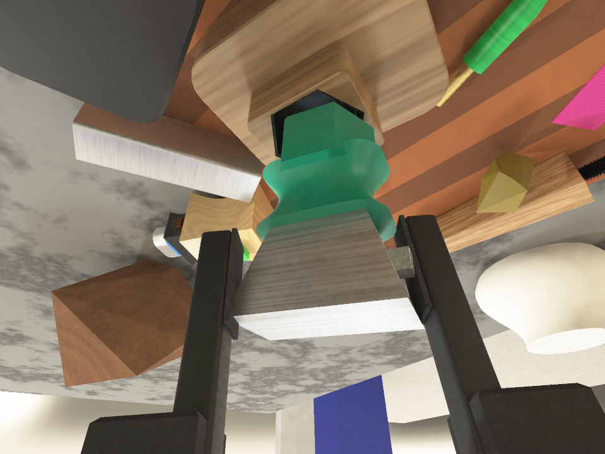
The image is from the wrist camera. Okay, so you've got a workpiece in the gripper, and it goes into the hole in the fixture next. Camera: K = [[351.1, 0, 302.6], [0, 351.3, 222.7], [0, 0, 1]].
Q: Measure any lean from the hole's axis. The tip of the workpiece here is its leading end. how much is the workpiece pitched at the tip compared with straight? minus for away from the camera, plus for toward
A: +5°
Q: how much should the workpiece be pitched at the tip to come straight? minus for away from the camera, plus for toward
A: -5°
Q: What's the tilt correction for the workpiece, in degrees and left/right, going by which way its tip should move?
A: 3° left
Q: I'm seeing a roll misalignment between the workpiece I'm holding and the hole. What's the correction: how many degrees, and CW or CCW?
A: 8° CCW
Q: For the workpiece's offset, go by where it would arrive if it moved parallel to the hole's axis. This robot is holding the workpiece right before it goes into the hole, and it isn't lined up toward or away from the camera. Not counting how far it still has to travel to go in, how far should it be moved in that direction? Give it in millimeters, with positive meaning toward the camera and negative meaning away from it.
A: -0.8 mm
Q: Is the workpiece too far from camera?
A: No
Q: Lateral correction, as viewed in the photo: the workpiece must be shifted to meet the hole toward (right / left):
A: Left
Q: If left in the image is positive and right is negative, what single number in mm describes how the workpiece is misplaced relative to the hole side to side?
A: -2.4 mm
